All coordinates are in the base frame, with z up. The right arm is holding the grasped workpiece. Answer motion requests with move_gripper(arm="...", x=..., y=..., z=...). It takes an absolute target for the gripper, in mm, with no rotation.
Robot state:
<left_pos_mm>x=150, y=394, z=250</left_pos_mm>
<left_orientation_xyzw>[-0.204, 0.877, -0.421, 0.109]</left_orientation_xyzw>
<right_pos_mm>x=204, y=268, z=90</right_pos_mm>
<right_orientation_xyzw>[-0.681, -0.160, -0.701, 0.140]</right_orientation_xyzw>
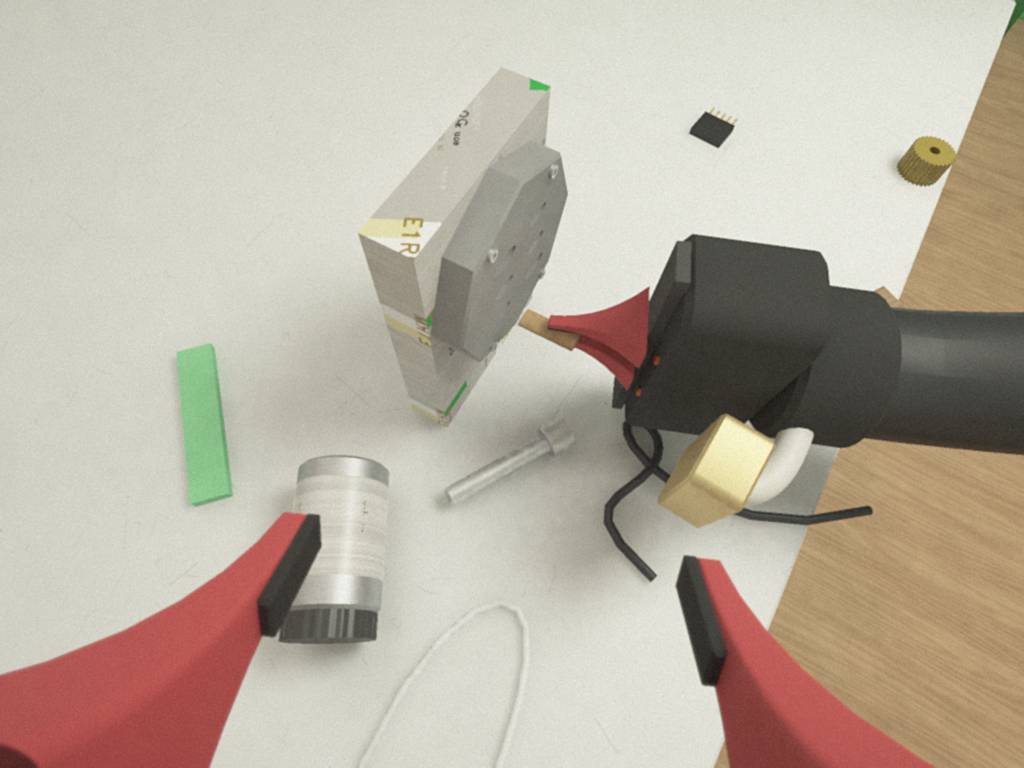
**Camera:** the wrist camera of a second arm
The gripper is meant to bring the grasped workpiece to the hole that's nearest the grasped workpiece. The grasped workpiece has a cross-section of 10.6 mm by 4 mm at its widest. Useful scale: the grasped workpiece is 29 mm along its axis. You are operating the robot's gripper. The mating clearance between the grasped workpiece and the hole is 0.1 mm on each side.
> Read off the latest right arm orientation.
[-0.681, -0.160, -0.701, 0.140]
